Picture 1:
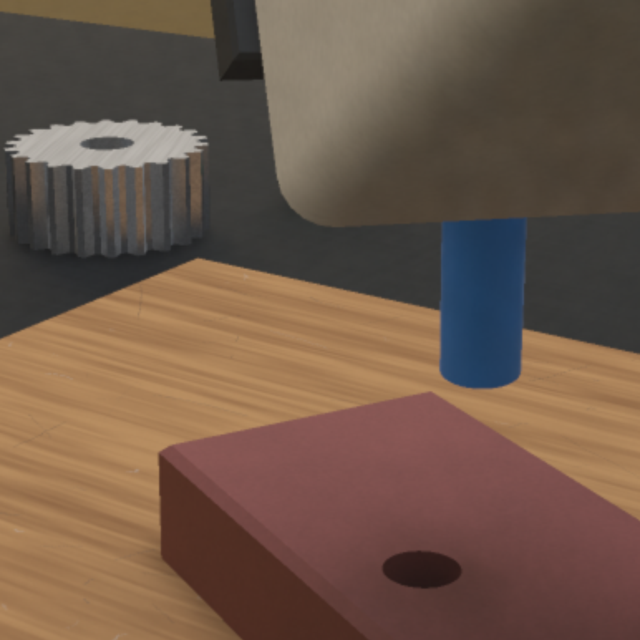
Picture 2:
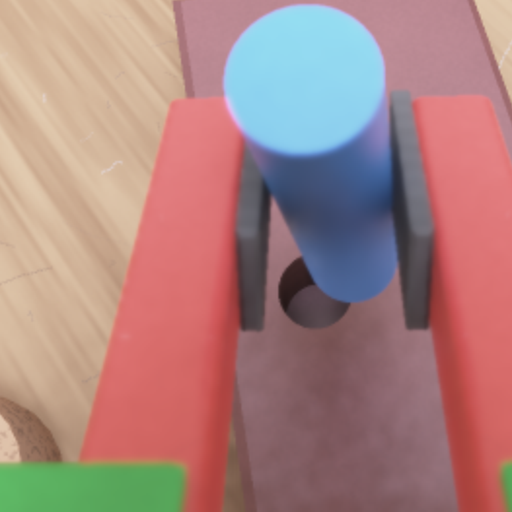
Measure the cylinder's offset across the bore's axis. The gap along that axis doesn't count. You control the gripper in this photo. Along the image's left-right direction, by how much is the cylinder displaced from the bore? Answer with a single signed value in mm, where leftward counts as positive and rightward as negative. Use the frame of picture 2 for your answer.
-5.5 mm

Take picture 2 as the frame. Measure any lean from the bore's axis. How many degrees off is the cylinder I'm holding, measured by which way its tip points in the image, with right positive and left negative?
3.1°

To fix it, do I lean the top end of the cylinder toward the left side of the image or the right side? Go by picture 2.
Right side

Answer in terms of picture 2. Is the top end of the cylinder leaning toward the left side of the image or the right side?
Left side

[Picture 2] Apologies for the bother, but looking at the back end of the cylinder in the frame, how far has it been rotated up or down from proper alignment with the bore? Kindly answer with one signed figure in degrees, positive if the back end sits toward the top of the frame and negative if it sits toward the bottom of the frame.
-5.2°

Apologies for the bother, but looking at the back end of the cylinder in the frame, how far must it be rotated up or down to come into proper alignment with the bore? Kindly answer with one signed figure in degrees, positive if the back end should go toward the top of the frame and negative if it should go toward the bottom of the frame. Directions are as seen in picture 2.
+5.2°

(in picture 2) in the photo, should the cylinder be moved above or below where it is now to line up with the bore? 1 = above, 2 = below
1

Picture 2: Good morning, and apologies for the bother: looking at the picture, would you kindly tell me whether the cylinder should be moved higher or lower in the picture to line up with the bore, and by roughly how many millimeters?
Higher, by 4.5 mm

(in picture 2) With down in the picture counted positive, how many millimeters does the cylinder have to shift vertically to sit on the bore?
-4.5 mm
